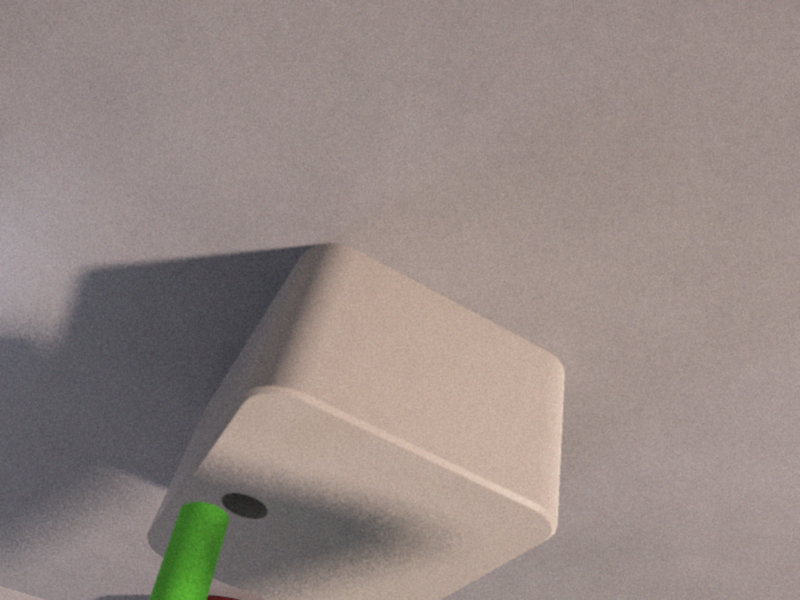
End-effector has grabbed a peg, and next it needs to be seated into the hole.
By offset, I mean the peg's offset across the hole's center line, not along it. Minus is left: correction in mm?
4.6 mm
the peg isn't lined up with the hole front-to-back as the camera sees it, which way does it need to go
back, away from the camera
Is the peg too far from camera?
No
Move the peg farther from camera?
Yes
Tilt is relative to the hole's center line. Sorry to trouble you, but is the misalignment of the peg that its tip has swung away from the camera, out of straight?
Yes
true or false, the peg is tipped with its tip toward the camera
false
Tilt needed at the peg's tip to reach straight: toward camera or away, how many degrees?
Toward, 6°
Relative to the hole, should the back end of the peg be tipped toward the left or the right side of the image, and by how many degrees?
Toward the left side, 5 degrees
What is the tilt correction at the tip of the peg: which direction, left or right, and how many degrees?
Right, 5°
